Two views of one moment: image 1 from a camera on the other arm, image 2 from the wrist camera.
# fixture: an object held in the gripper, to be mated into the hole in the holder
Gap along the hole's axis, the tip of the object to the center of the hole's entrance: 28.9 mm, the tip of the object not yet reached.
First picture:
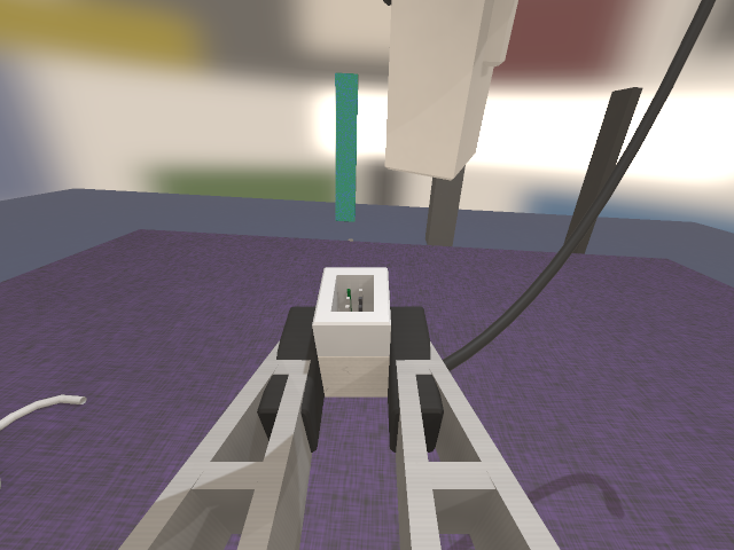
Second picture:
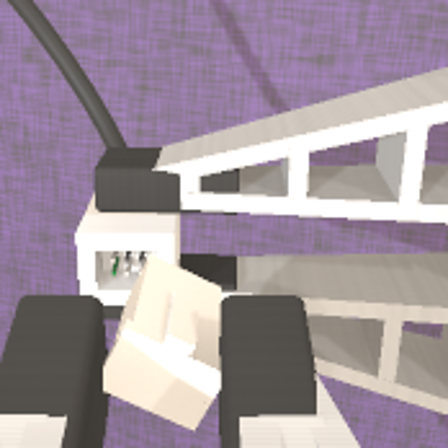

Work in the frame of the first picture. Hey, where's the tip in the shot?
(433, 161)
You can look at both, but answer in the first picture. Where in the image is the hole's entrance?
(353, 292)
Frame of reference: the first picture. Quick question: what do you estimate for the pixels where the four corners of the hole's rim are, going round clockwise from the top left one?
(336, 275), (373, 275), (374, 311), (330, 311)
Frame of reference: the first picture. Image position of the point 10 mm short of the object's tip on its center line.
(447, 56)
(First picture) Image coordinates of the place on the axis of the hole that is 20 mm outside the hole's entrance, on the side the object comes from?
(348, 197)
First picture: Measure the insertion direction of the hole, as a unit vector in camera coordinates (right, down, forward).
[0.00, 0.78, 0.63]
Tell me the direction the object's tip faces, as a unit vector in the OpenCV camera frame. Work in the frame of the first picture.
[-0.02, 0.79, 0.61]
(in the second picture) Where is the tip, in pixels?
(174, 292)
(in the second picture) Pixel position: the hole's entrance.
(126, 271)
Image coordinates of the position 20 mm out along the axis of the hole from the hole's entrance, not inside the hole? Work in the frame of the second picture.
(111, 328)
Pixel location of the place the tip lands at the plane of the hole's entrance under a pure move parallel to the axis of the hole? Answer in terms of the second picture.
(182, 214)
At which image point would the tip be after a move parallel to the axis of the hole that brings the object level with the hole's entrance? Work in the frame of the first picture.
(413, 330)
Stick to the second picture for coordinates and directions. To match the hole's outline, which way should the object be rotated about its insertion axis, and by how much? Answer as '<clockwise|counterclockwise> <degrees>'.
counterclockwise 26.6
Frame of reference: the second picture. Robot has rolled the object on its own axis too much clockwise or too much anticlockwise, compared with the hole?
clockwise
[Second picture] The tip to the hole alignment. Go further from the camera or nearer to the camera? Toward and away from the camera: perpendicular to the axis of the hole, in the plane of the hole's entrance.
Further
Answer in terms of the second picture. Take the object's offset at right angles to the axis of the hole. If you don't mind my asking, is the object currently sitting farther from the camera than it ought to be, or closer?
closer
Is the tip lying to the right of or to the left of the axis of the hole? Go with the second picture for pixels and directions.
Right
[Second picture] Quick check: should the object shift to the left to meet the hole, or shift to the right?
It should shift to the left.
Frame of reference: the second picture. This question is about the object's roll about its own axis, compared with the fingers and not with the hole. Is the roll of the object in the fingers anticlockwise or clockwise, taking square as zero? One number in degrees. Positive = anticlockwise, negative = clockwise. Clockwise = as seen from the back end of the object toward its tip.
-26.6
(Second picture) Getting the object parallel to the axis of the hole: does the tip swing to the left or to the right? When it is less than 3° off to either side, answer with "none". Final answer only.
none
